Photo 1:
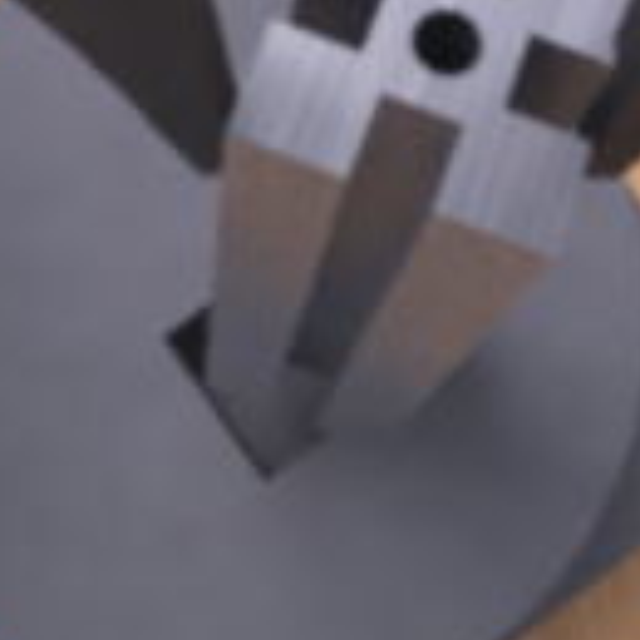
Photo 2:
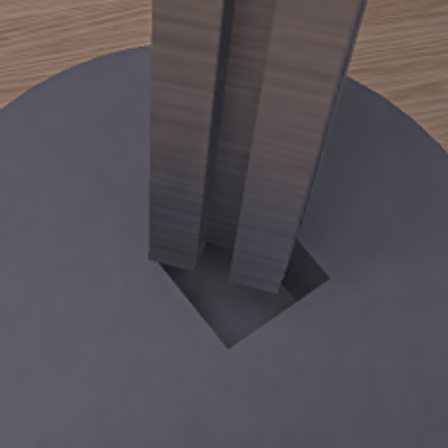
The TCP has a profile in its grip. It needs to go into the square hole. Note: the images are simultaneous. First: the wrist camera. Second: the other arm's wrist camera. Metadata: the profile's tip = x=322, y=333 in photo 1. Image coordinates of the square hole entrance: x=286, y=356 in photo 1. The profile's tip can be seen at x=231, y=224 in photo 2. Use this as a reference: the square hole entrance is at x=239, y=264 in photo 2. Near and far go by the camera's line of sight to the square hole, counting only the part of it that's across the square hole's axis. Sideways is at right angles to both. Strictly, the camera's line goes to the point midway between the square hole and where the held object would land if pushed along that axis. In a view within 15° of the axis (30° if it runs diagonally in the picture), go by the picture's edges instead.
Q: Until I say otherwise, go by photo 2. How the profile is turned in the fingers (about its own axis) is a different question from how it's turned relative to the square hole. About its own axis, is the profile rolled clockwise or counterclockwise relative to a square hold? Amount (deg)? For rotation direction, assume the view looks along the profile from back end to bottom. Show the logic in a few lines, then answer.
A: Across its bottom, its midline runs from x=169, y=208 to x=296, y=240
Square in the fingers, that would run from x=166, y=226 to x=298, y=221
So it's rolled about 20° clockwise
=> clockwise, 20°

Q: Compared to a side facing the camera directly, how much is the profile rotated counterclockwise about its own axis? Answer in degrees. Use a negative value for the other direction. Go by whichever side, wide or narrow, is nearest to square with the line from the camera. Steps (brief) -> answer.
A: Across its bottom, its midline runs from x=169, y=208 to x=296, y=240
Square to the camera, that would run from x=166, y=217 to x=298, y=231
So it's rolled about 10° clockwise
=> -10

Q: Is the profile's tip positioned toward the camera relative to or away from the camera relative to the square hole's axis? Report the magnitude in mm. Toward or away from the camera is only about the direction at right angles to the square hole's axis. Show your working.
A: Bottom at x=231, y=224, square hole at x=239, y=264
Gap along the axis ≈ 7.2 mm
Pushed straight in, it lands at x=225, y=239
Its miss has a component of 19.0 px away from the camera
Scale that way ≈ 3.83 px/mm
Offset = 19.0 / 3.83 = 5.0 mm
=> away, 5.0 mm

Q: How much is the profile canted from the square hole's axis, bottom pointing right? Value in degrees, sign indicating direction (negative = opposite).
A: 8

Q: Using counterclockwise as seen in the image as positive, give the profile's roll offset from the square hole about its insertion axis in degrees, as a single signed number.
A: 34

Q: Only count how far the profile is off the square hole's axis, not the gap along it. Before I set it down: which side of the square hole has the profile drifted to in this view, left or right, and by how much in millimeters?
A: Left, 5.2 millimeters

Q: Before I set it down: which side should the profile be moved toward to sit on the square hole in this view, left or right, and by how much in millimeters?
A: Right, 5.2 millimeters

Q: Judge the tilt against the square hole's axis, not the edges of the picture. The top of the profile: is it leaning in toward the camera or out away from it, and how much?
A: Out away from the camera, 6 degrees

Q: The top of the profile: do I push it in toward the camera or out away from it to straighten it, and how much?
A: In toward the camera, 6 degrees
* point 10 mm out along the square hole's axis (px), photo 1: x=281, y=350
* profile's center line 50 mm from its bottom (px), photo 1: x=354, y=258
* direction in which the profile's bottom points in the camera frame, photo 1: [-0.12, 0.24, 0.97]
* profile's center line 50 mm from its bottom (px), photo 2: x=261, y=39
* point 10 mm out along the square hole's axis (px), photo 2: x=248, y=243
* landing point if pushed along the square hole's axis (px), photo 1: x=324, y=338

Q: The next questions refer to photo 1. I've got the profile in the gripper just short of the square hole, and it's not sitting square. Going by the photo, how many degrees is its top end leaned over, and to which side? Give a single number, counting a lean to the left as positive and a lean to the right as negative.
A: -8°

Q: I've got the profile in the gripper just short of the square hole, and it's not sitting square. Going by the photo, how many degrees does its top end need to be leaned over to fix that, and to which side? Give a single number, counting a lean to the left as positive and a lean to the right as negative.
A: 8°
